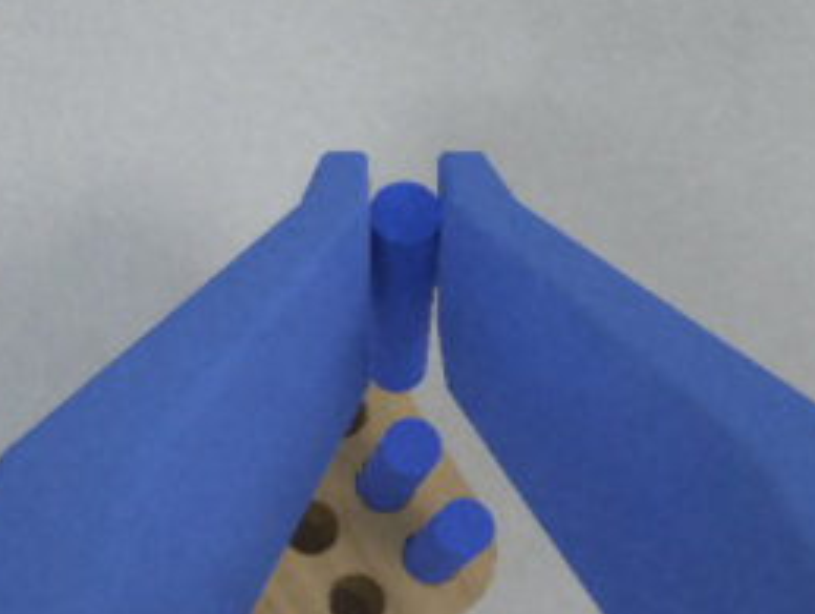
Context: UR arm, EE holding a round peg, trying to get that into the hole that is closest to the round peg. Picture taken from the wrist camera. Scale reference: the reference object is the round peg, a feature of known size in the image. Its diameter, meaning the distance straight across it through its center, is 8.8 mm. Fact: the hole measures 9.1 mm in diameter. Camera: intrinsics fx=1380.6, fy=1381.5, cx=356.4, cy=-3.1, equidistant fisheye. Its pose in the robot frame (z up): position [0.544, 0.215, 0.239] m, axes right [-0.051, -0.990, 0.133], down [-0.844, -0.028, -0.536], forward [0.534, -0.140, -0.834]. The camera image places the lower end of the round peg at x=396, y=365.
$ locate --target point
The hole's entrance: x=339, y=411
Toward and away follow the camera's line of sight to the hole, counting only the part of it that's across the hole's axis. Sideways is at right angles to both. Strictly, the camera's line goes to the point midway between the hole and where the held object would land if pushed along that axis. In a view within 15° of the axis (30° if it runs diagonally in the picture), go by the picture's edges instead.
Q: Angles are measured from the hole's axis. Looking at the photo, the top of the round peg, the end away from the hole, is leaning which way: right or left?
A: left
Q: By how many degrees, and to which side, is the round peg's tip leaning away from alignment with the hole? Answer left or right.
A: 10 degrees, right
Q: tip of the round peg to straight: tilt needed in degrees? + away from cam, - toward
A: +4°
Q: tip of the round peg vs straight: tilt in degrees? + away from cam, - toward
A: -4°
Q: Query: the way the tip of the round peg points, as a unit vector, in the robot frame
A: [-0.14, -0.12, -0.98]
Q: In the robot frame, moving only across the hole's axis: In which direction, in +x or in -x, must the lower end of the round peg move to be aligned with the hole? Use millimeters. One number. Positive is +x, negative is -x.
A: 0
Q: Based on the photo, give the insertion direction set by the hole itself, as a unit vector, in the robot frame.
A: [0.00, 0.00, -1.00]
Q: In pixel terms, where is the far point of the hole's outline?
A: x=351, y=388
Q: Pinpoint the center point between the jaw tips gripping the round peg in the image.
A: x=402, y=241
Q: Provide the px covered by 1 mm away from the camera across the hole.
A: 5.8
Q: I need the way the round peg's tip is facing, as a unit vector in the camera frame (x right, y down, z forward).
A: [0.00, 0.65, 0.76]
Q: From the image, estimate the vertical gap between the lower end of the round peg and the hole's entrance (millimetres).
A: 27 mm
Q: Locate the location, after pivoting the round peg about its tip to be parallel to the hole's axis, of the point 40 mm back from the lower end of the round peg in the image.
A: x=449, y=266
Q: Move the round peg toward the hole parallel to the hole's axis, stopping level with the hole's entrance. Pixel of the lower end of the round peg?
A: x=370, y=414
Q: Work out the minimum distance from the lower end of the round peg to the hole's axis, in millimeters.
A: 5 mm
